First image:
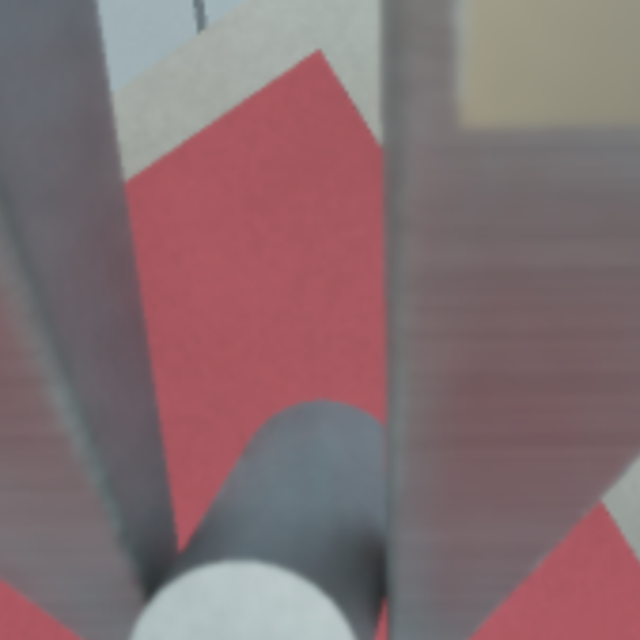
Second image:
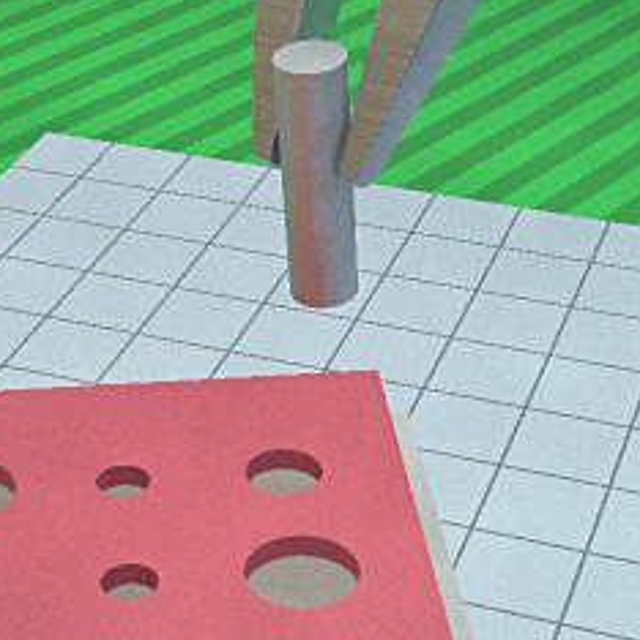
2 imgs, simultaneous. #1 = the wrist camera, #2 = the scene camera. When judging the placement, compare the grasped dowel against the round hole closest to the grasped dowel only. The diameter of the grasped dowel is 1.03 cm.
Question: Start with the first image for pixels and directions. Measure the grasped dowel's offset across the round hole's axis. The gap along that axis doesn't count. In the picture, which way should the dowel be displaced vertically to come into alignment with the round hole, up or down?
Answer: Down
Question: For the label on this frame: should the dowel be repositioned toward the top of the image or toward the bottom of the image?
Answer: Bottom
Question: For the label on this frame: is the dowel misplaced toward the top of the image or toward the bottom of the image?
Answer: Top
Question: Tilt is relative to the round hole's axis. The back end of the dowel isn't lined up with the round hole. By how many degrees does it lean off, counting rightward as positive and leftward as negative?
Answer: -2.0°
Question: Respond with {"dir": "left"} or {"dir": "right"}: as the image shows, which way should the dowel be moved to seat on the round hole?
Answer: {"dir": "left"}
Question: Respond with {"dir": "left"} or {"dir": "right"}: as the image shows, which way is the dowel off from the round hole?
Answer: {"dir": "right"}
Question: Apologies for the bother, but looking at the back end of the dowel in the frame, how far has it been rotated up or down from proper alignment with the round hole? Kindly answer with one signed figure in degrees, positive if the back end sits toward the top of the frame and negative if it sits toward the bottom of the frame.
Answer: -4.7°
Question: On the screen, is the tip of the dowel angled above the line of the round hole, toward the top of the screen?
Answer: Yes
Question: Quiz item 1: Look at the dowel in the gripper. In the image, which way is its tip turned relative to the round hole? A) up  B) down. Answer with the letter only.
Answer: A
